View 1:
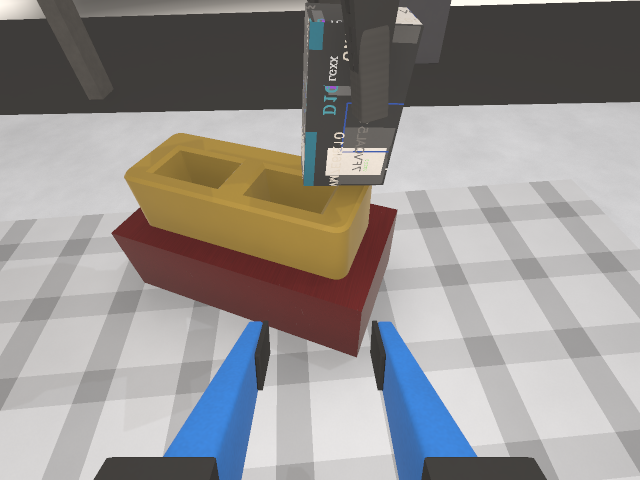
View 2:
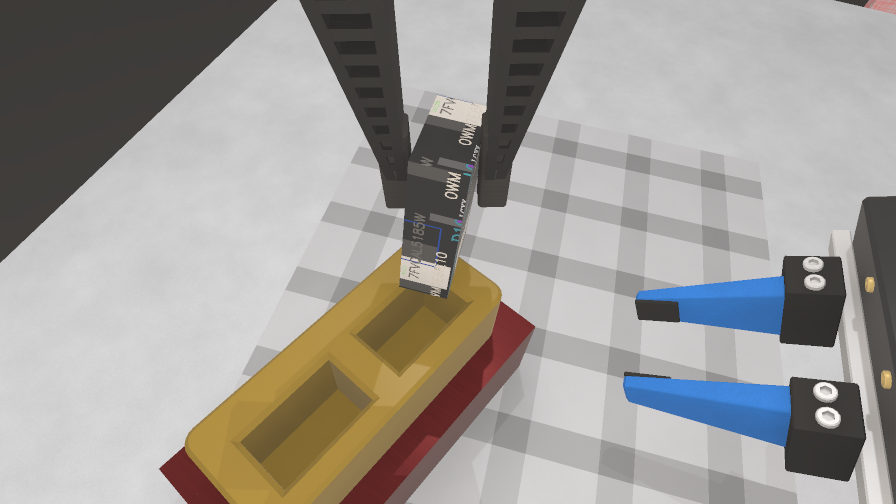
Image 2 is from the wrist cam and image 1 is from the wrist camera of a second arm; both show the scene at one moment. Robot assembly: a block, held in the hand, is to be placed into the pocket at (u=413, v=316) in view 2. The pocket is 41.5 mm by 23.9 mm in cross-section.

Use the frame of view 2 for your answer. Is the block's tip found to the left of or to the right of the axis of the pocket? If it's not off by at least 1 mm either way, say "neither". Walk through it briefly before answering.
Bottom at [434, 258], pocket at [413, 316]
Gap along the axis ≈ 7.2 mm
Pushed straight in, it lands at [433, 267]
Its miss has a component of 18.7 px to the right
Scale that way ≈ 2.38 px/mm
Offset = 18.7 / 2.38 = 7.9 mm
Final answer: Right

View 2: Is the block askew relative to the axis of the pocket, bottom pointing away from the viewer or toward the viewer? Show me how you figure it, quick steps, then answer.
If it were straight, the block would be seen about 34° from end-on
It's seen about 39° from end-on
Its rear end leans 39 - 34 = 5° away from the viewer, so its bottom points toward the viewer
Final answer: Toward

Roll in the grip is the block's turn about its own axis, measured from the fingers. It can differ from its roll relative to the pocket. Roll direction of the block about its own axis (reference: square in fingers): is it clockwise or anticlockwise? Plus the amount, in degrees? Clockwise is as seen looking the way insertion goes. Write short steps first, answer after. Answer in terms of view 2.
Across its bottom, its midline runs from [411, 252] to [456, 264]
Square in the fingers, that would run from [410, 257] to [457, 260]
So it's rolled about 14° clockwise
Final answer: 14 deg clockwise

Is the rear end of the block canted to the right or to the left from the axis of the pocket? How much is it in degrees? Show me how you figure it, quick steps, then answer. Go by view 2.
Bottom at [434, 258]
50 mm back along its center line: [447, 169]
If it were straight, that would be at [439, 177]
The difference has a component of 8.0 px to the right
At about 2.87 px/mm, that's 8.0 / 2.87 = 2.8 mm
Its rear end leans asin(2.8 / 50) = 3° that way, so its bottom points to the left
Final answer: 3 deg right

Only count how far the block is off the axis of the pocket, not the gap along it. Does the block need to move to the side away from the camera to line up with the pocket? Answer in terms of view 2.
No

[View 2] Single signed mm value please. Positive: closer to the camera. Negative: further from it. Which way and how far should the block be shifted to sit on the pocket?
23.8

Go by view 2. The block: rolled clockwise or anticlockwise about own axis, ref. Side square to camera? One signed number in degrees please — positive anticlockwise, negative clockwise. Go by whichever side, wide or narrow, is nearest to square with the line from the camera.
-7

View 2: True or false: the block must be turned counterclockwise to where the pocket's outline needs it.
False

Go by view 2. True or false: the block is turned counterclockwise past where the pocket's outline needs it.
True
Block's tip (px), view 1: [340, 172]
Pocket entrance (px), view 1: [290, 186]
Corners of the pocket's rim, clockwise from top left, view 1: [264, 165], [337, 180], [320, 210], [241, 191]
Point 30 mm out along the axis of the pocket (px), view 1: [283, 131]
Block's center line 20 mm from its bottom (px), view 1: [345, 135]
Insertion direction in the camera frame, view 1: [0.03, 0.69, 0.72]
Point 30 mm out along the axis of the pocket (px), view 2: [413, 276]
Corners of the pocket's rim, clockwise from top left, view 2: [355, 332], [425, 268], [467, 300], [399, 370]
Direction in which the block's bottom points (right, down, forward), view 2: [-0.11, 0.63, 0.77]
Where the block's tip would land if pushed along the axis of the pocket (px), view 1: [340, 184]
